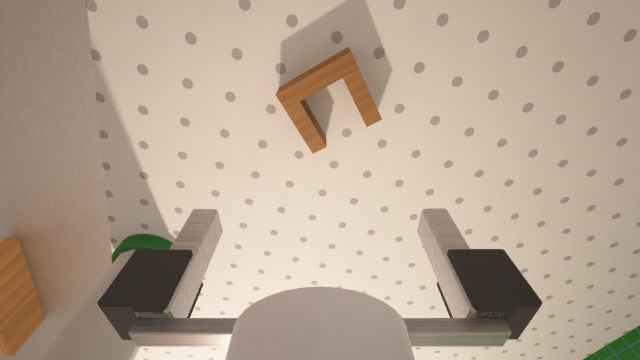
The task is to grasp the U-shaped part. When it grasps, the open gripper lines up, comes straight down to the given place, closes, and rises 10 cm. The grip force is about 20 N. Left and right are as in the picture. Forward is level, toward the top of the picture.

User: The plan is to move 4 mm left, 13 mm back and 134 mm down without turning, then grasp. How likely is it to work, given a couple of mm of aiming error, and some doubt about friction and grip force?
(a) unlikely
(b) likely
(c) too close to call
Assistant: b

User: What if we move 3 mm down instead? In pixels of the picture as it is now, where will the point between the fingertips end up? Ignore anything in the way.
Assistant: [319, 216]

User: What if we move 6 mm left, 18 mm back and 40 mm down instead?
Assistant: [311, 201]

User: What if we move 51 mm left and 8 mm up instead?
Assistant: [223, 230]

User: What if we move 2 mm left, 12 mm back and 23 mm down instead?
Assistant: [316, 211]

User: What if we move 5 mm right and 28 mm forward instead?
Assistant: [330, 176]

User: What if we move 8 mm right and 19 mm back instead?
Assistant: [334, 244]

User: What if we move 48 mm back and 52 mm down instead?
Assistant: [319, 222]

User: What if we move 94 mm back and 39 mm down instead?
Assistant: [319, 274]
